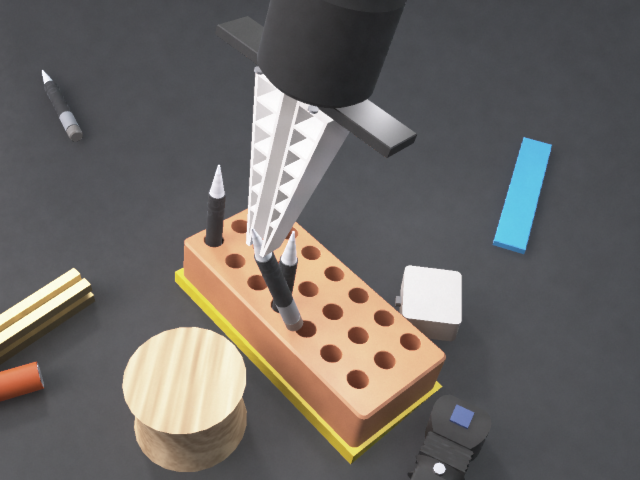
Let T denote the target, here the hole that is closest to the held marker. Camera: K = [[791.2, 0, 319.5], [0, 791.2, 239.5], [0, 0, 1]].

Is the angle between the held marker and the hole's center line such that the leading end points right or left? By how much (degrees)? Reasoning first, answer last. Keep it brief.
Leading end at (294, 324)
50 mm back along its center line: (274, 279)
If it were straight, that would be at (304, 272)
The difference has a component of 27.9 px left
At about 1.68 px/mm, that's 27.9 / 1.68 = 16.6 mm
Its back end leans asin(16.6 / 50) = 19° that way, so its leading end points right
=> Right, 19°

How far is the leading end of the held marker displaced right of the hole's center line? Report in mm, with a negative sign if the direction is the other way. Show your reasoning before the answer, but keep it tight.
Leading end at (294, 324), hole at (305, 328)
Gap along the axis ≈ 2.9 mm
Pushed straight in, it lands at (294, 327)
Its miss has a component of 11.5 px left
Scale that way ≈ 1.55 px/mm
Offset = 11.5 / 1.55 = 7.4 mm
=> -7.4

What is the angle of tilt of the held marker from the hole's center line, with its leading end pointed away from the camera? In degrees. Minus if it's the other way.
9

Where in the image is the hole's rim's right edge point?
(316, 330)

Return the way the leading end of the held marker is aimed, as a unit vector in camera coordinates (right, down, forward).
[0.21, 0.61, 0.76]

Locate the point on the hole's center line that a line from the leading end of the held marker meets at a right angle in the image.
(306, 325)

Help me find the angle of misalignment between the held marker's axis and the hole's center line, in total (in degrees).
21°
